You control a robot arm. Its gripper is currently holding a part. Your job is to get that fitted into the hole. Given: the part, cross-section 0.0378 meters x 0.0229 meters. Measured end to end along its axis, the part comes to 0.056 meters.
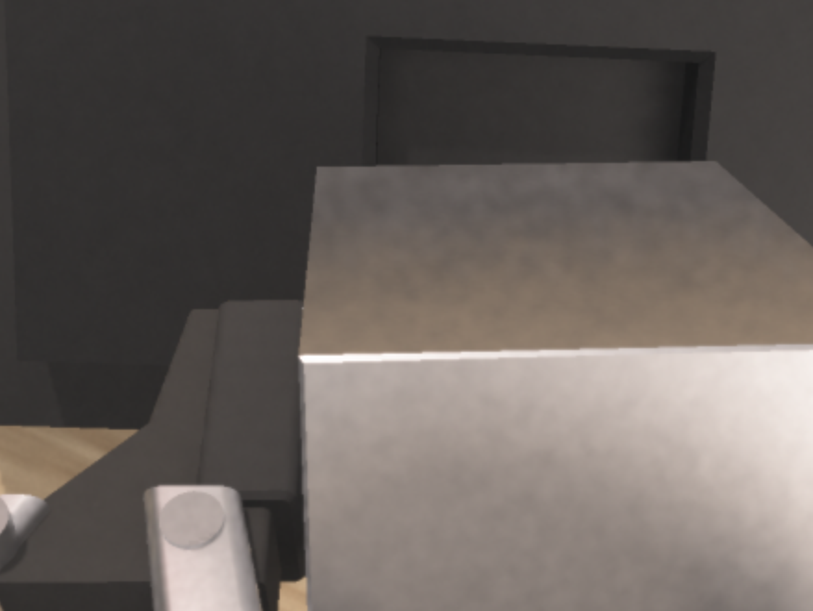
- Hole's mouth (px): (535, 156)
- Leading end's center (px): (516, 279)
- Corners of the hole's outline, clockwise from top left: (379, 50), (701, 64), (684, 257), (372, 245)
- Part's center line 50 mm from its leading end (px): (595, 488)
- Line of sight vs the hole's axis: 12°
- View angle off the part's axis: 17°

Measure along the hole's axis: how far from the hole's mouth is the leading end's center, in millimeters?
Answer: Can't tell exactly from nearly end-on: roughly 28 to 48 mm. A look from the side would settle it.
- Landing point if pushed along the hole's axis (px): (493, 185)

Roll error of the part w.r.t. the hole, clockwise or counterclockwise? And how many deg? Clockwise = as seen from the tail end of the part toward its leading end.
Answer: Counterclockwise, 3°

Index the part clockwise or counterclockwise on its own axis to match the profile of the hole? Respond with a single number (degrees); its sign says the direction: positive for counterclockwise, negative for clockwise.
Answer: -3

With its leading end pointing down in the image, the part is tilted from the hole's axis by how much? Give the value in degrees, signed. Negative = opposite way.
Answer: 0
